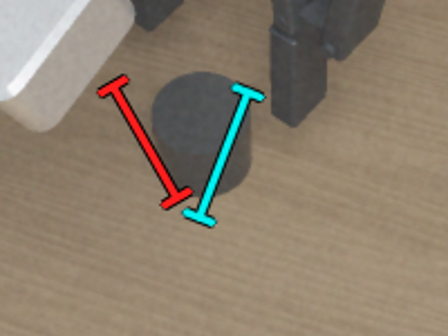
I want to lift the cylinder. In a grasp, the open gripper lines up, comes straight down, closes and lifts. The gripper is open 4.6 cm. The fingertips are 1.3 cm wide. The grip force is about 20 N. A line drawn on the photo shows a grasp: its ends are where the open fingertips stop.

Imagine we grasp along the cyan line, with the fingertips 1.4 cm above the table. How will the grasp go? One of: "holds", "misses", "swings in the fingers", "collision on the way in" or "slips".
holds
